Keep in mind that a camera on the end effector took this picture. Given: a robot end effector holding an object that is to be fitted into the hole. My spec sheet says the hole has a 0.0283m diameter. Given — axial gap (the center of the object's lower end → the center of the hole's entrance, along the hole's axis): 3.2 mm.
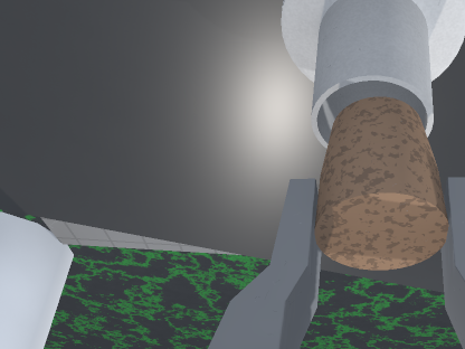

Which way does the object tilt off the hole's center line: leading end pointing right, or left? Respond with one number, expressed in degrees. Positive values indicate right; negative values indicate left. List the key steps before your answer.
Leading end at (376, 132)
30 mm back along its center line: (381, 228)
If it were straight, that would be at (376, 232)
The difference has a component of 4.6 px right
At about 4.48 px/mm, that's 4.6 / 4.48 = 1.0 mm
Its tail end leans asin(1.0 / 30) = 2° that way, so its leading end points left
So: -2
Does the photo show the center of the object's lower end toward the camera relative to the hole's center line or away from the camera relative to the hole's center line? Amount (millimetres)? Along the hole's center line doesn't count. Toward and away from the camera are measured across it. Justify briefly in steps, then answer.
Leading end at (376, 132), hole at (371, 123)
Gap along the axis ≈ 3.2 mm
Pushed straight in, it lands at (376, 123)
Its miss has a component of 0.4 px toward the camera
Scale that way ≈ 2.78 px/mm
Offset = 0.4 / 2.78 = 0.1 mm
So: toward, 0.1 mm
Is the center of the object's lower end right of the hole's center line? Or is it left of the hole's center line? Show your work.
Leading end at (376, 132), hole at (371, 123)
Gap along the axis ≈ 3.2 mm
Pushed straight in, it lands at (376, 123)
Its miss has a component of 5.1 px right
Scale that way ≈ 3.91 px/mm
Offset = 5.1 / 3.91 = 1.3 mm
So: right
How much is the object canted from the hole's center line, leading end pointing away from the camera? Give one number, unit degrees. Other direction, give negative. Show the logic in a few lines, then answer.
If it were straight, the object would be seen about 47° from end-on
It's seen about 44° from end-on
Its tail end leans 47 - 44 = 3° toward the camera, so its leading end points away from the camera
So: +3
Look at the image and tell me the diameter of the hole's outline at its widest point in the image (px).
110 px
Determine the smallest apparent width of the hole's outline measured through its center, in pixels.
78 px
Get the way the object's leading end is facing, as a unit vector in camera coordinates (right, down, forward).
[0.01, -0.84, 0.54]
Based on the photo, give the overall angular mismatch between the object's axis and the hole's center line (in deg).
4°
